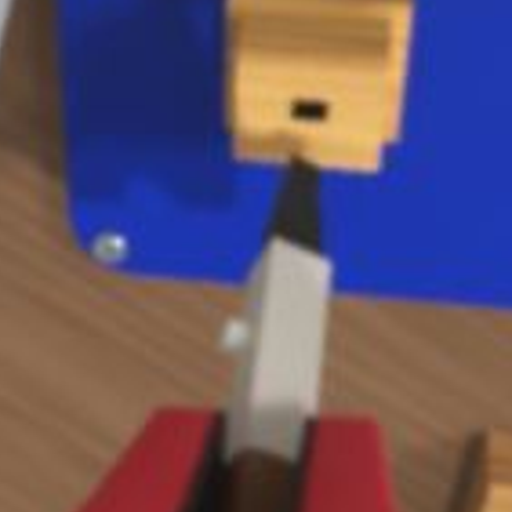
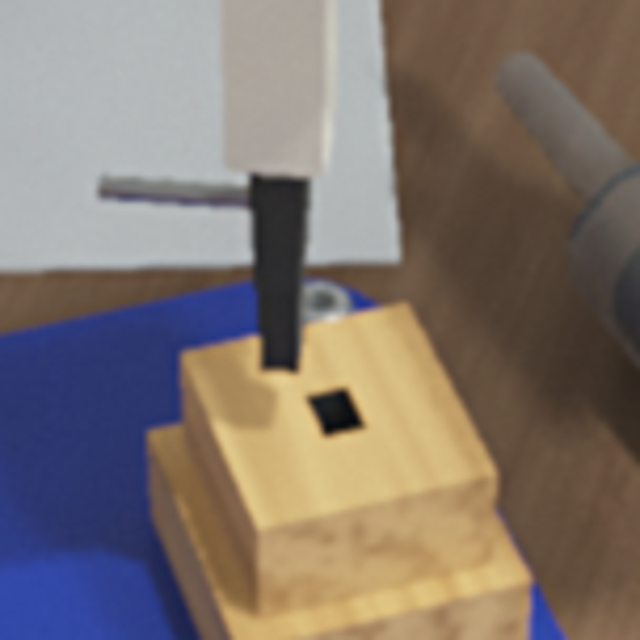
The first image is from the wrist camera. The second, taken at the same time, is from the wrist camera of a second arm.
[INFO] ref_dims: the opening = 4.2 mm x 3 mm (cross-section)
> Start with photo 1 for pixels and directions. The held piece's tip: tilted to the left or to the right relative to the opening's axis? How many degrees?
0°

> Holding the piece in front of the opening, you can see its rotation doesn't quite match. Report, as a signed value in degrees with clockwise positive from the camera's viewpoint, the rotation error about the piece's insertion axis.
+24 degrees

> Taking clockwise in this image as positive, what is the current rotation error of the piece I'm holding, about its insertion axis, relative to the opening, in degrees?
+24°

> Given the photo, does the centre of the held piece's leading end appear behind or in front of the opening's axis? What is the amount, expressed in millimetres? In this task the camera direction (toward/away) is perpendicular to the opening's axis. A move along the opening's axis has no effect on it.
behind, 3.5 mm

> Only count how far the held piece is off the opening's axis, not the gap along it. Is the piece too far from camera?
Yes
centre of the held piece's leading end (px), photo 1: x=302, y=167
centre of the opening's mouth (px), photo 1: x=309, y=110
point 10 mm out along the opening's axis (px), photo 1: x=302, y=165
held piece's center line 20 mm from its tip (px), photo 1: x=287, y=286
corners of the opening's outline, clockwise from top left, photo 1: x=292, y=98, x=328, y=101, x=327, y=122, x=290, y=119
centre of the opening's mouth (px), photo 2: x=335, y=412
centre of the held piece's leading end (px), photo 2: x=282, y=353
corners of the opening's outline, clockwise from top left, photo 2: x=303, y=395, x=347, y=385, x=368, y=428, x=323, y=438
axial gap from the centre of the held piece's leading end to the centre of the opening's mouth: 5.9 mm
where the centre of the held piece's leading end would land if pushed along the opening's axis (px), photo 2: x=283, y=421
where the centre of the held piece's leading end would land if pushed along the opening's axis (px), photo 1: x=306, y=134

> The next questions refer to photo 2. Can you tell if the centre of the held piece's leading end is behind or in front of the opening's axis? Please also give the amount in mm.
in front, 0.9 mm

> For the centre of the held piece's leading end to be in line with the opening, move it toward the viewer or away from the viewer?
away
